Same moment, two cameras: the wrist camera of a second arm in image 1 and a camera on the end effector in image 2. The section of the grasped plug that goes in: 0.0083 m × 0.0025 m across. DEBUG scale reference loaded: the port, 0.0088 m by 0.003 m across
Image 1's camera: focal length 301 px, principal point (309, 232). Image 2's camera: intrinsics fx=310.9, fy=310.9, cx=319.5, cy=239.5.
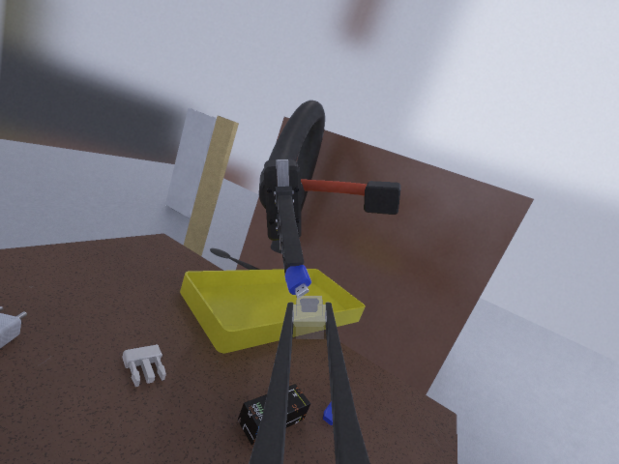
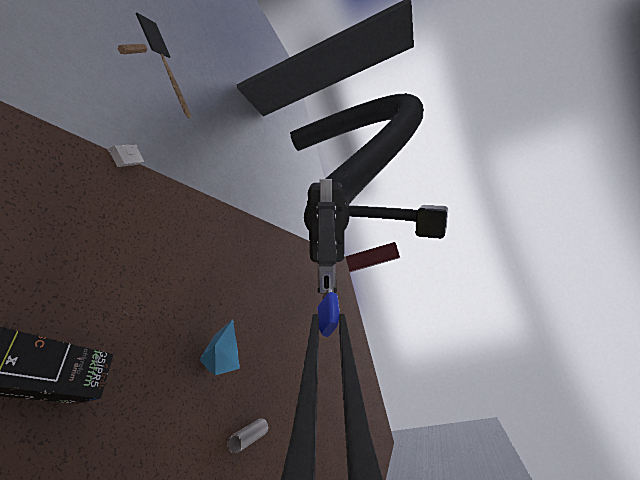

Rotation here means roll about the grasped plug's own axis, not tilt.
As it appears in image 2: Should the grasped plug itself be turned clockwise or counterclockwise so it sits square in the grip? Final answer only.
Counterclockwise
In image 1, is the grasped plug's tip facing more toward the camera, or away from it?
Toward
